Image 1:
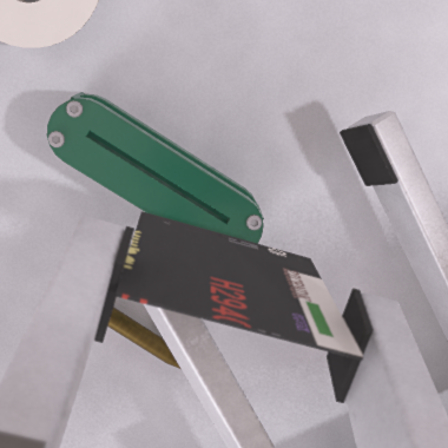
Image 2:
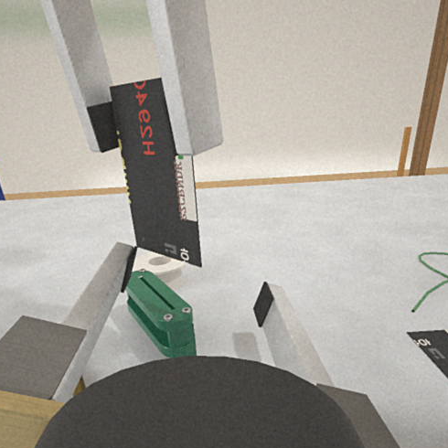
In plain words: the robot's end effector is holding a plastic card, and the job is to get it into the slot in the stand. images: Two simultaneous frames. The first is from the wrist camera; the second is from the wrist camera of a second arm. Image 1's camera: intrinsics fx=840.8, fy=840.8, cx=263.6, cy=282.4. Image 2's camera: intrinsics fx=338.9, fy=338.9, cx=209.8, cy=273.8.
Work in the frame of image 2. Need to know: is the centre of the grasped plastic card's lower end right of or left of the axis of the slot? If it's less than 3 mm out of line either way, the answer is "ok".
Right
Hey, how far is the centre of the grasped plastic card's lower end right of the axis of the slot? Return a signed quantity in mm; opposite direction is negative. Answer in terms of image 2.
10
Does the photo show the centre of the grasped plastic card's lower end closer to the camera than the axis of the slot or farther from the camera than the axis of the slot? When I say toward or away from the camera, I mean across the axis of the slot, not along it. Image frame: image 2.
Closer
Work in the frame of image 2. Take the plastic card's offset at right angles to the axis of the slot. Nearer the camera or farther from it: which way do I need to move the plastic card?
Farther from it.
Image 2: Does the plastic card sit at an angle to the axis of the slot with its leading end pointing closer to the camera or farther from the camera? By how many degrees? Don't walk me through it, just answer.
0°
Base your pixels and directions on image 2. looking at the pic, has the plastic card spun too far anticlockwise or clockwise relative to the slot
anticlockwise
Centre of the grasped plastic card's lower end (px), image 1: (226, 236)
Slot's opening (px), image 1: (159, 178)
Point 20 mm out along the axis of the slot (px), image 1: (157, 188)
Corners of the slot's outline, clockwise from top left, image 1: (89, 130), (230, 218), (226, 224), (86, 136)
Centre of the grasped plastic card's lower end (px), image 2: (166, 256)
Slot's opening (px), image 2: (155, 291)
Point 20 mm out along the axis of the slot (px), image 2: (151, 263)
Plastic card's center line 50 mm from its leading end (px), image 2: (154, 163)
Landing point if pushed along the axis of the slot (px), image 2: (173, 306)
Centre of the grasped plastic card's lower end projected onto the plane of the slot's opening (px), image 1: (223, 215)
